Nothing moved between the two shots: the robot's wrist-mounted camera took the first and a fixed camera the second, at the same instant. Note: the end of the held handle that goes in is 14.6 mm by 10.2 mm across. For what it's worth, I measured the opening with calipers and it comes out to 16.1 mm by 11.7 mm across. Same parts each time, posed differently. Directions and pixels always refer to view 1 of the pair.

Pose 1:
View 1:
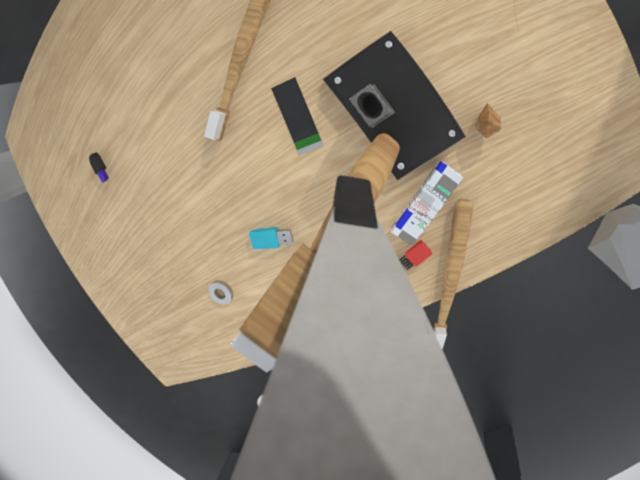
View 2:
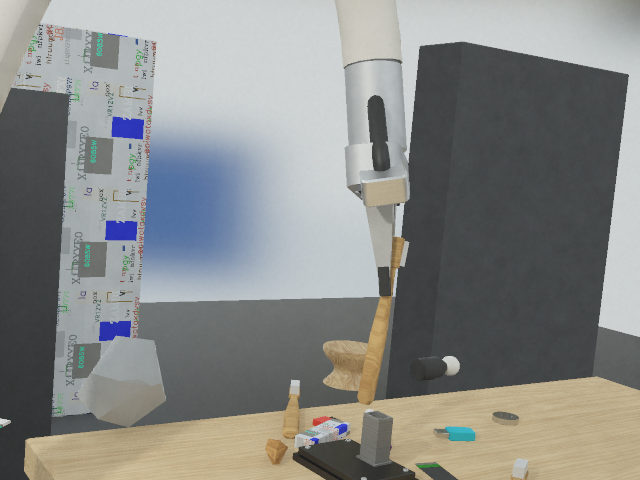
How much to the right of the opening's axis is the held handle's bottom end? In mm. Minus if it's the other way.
10.7

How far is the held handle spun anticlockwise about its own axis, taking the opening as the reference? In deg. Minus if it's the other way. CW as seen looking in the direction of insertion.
15

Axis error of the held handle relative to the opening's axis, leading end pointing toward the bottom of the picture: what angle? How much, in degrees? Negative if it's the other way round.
-7
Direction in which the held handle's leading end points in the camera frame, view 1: [0.33, -0.50, 0.80]
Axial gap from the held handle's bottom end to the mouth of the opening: 2.0 mm

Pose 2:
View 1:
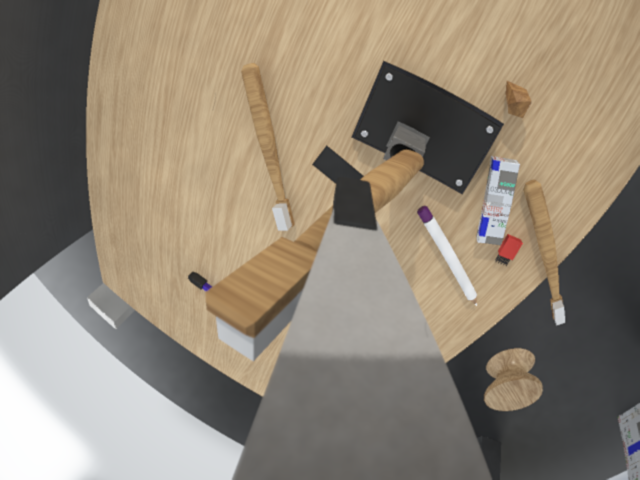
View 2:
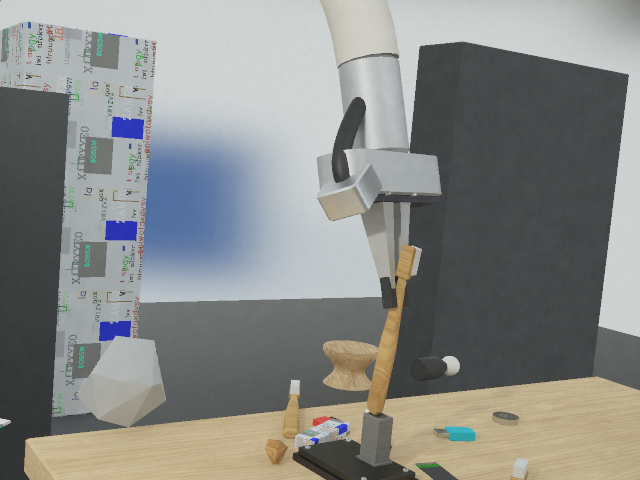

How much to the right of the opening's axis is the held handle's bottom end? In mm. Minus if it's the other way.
5.0

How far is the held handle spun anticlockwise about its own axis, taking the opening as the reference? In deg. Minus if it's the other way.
12

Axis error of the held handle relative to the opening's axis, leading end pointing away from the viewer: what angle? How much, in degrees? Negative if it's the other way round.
3
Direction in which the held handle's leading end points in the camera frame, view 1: [0.47, -0.41, 0.78]
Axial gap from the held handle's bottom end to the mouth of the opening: 0.9 mm

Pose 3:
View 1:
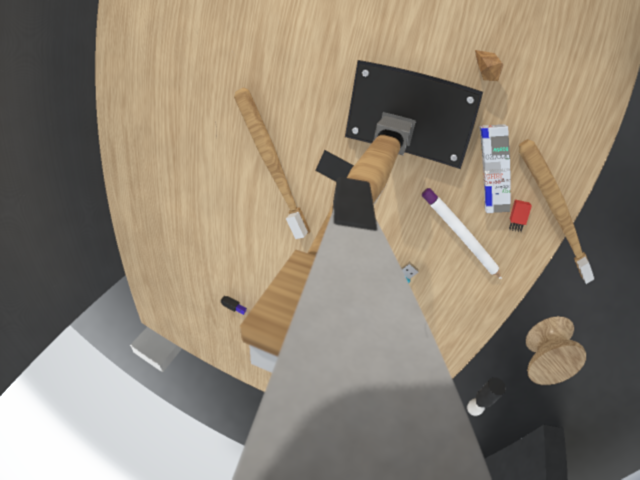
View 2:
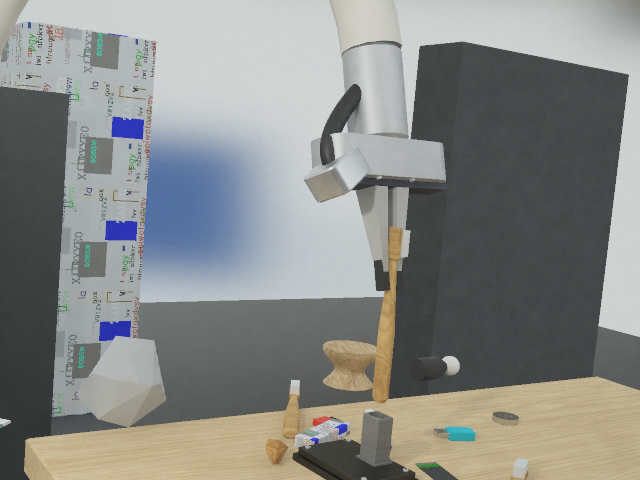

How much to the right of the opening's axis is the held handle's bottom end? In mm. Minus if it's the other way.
0.0

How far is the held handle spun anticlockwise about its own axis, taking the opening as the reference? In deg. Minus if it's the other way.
0

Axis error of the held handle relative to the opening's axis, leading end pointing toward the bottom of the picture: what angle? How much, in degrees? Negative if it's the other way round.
0
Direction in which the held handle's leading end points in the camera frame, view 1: [0.33, -0.50, 0.80]
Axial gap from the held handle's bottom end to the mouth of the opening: 10.8 mm

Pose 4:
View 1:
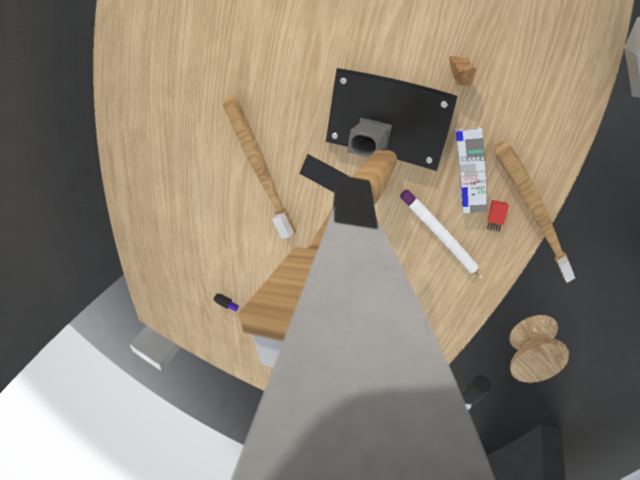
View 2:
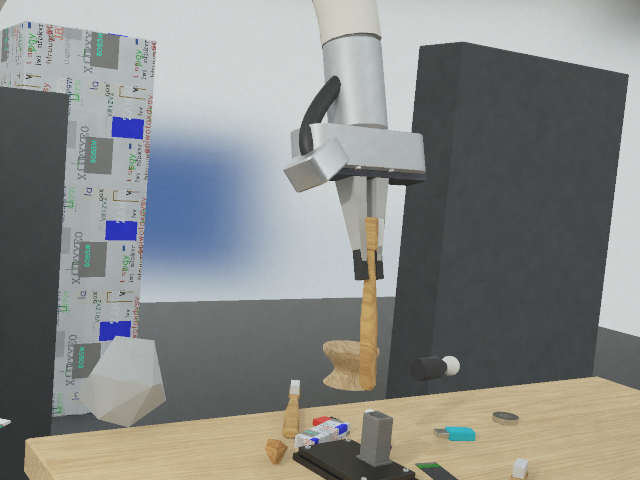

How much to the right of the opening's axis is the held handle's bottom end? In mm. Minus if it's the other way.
15.9

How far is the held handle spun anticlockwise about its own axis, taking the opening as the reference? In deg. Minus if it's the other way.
15

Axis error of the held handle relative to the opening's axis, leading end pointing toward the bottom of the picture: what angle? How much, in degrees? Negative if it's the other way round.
5
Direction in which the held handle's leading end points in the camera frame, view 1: [0.32, -0.43, 0.85]
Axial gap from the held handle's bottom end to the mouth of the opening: 17.1 mm

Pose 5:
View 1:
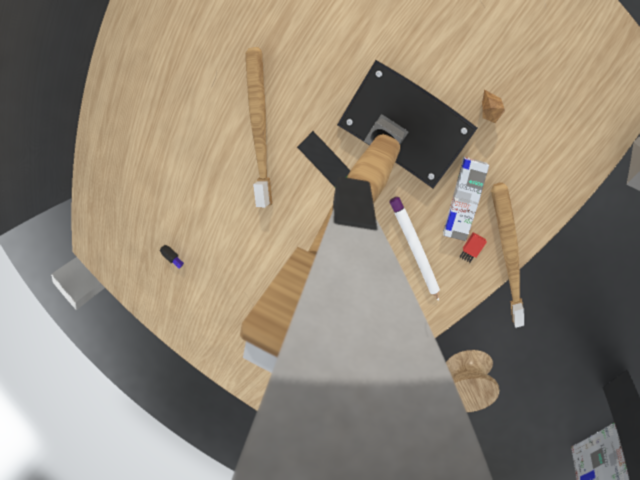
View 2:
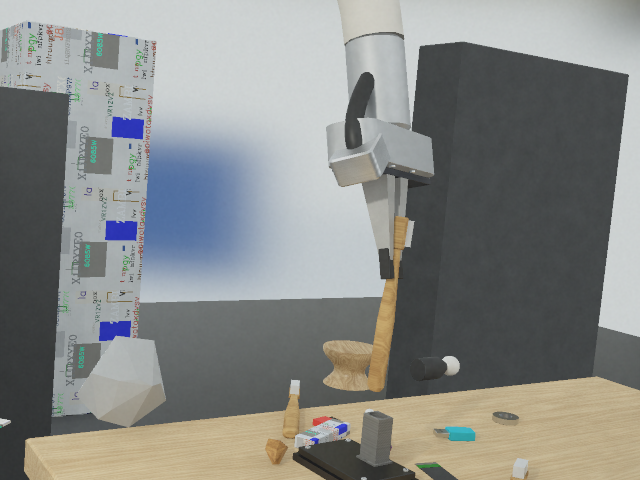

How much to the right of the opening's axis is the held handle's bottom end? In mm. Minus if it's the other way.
4.7

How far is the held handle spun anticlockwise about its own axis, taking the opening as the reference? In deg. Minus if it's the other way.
10

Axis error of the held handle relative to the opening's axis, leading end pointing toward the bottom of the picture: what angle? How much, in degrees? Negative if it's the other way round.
-5
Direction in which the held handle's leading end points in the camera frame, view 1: [0.33, -0.50, 0.80]
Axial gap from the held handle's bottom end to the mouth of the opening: 19.3 mm

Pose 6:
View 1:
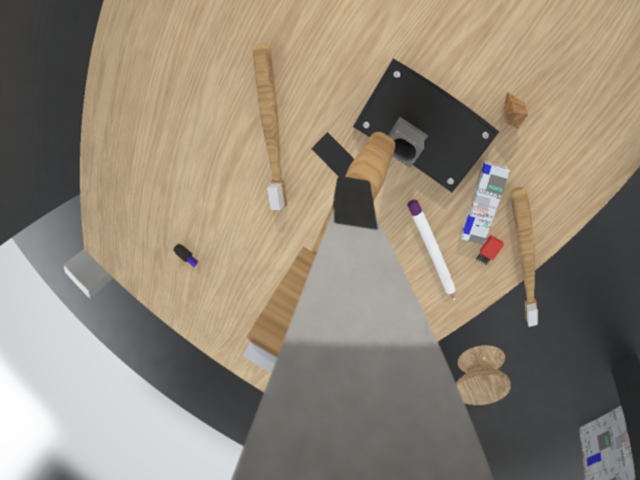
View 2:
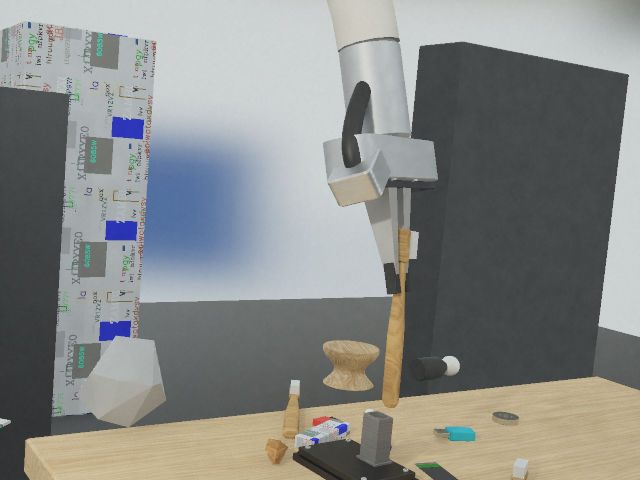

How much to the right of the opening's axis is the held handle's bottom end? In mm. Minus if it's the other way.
-11.1

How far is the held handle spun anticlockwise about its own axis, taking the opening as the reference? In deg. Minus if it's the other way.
0

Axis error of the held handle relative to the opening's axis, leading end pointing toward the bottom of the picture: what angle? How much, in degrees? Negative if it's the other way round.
0
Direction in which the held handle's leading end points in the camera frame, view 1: [0.30, -0.52, 0.80]
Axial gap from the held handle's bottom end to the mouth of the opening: 10.8 mm
